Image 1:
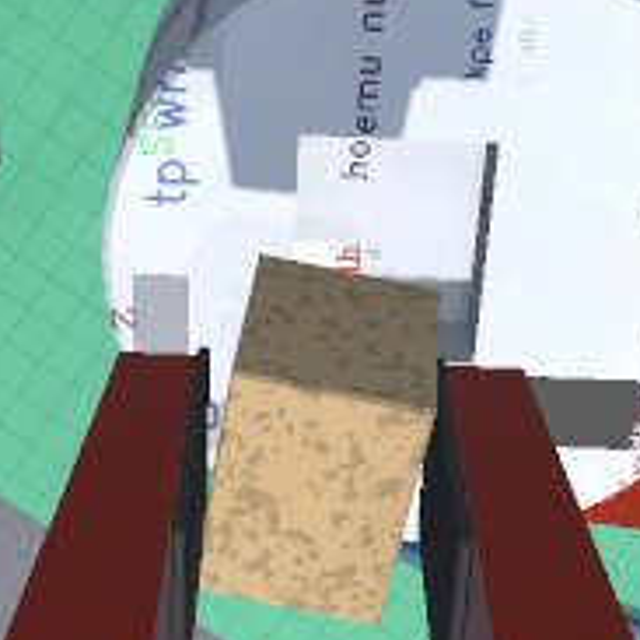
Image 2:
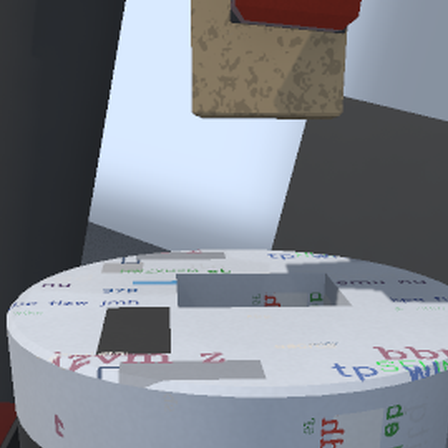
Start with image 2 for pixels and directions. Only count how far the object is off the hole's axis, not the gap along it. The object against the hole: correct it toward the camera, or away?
toward the camera
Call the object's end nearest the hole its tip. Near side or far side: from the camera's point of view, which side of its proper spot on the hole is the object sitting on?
Far side
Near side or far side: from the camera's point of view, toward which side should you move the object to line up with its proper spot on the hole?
Near side
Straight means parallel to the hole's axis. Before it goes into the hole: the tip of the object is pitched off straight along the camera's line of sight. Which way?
Toward the lens
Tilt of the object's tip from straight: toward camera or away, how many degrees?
Toward, 5°
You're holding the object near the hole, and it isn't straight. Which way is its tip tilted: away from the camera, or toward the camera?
toward
